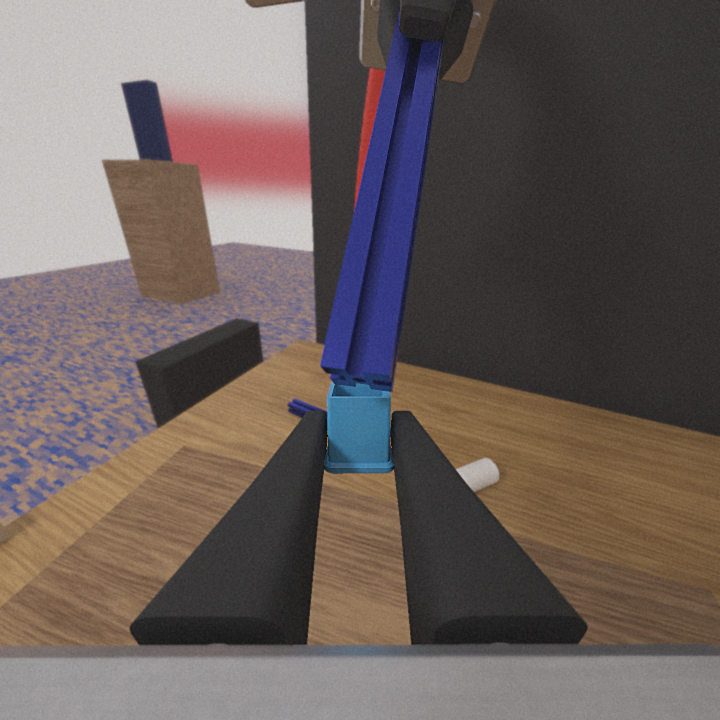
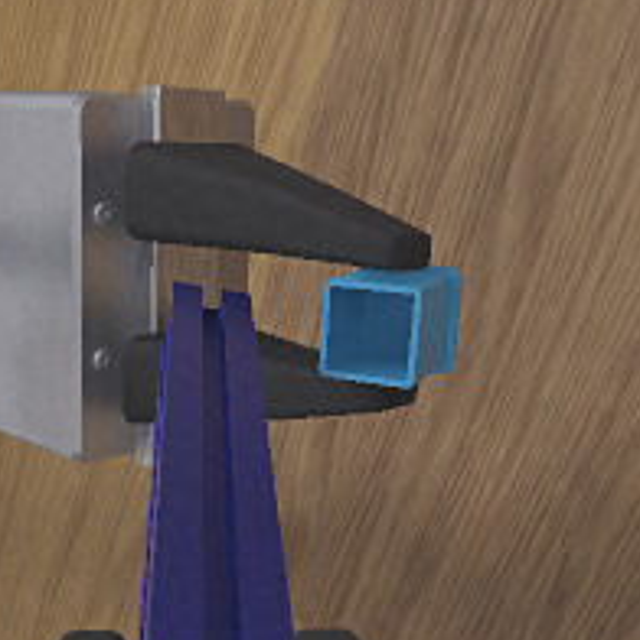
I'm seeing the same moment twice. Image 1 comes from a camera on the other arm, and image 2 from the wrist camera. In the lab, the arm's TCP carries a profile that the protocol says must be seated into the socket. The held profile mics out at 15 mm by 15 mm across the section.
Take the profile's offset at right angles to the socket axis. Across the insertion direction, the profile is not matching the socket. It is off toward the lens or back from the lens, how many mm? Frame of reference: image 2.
Back from the lens, 27 mm.
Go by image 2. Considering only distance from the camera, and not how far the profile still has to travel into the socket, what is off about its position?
It is too far from the camera
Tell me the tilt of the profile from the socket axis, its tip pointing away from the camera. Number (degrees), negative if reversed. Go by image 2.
22
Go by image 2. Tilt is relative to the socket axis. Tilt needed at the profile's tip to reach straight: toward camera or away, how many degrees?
Toward, 22°
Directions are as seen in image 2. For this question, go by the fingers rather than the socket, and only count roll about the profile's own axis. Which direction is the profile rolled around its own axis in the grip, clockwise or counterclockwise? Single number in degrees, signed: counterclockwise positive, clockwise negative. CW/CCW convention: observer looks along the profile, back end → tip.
-11
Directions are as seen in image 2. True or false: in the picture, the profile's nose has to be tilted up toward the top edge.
False
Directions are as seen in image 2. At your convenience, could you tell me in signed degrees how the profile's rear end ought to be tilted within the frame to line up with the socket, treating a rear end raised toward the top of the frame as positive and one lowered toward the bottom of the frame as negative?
+21°
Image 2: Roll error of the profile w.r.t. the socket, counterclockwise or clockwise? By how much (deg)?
clockwise, 11°
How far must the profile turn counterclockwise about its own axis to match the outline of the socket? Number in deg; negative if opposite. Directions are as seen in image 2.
11
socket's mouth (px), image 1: (359, 388)
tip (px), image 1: (359, 380)
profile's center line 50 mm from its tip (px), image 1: (390, 207)
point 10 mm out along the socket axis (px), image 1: (359, 358)
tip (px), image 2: (205, 323)
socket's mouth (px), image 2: (368, 333)
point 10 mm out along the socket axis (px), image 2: (349, 341)
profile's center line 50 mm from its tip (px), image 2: (206, 437)
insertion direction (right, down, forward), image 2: [0.48, -0.25, 0.84]
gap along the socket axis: 11 mm
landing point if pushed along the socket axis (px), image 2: (230, 315)
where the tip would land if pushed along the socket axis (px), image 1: (359, 424)
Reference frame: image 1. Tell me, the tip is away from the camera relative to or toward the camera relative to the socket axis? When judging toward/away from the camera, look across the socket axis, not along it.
toward
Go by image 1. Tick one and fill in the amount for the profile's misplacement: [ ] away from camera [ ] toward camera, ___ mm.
Toward camera, 30 mm
